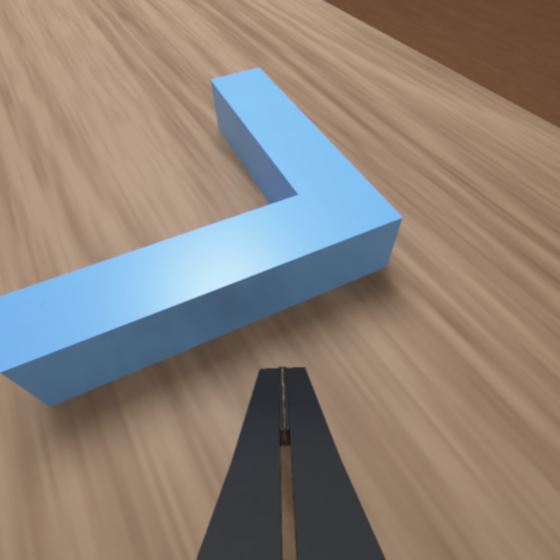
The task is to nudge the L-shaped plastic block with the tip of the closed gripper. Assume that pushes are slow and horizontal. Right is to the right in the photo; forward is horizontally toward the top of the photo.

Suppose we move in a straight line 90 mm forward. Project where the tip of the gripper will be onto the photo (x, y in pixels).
(281, 194)

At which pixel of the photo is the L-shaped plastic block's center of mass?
(247, 213)

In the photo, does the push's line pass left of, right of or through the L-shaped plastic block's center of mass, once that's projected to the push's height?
Right of it

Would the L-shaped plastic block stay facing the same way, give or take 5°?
No

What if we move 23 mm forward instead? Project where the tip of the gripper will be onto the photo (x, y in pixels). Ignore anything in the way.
(282, 315)

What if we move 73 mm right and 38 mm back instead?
(548, 501)
